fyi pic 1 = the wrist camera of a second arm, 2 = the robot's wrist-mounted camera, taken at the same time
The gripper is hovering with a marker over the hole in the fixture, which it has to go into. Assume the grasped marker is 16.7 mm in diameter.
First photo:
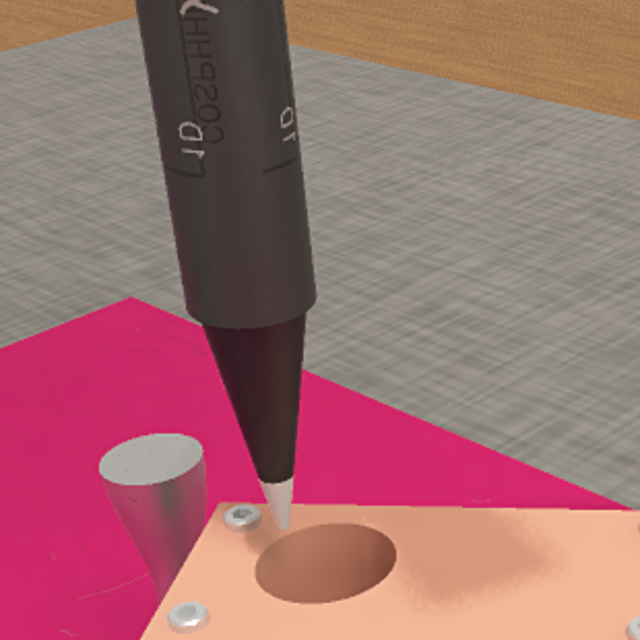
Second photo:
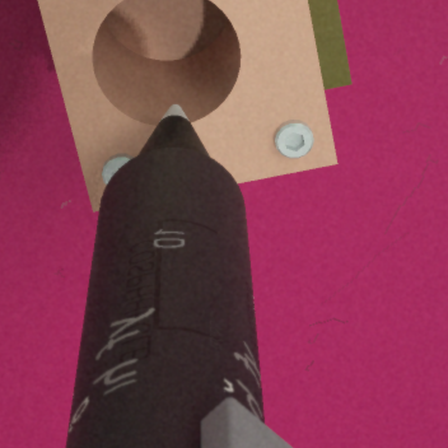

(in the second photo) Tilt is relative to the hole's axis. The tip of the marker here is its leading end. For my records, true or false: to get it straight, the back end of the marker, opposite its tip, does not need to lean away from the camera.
False
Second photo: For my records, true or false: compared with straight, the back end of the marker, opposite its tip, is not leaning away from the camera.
True
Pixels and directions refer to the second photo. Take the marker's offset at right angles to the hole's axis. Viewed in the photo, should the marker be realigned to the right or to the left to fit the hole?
Left
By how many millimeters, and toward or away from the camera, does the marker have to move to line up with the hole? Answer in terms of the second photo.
5.3 mm toward the camera.
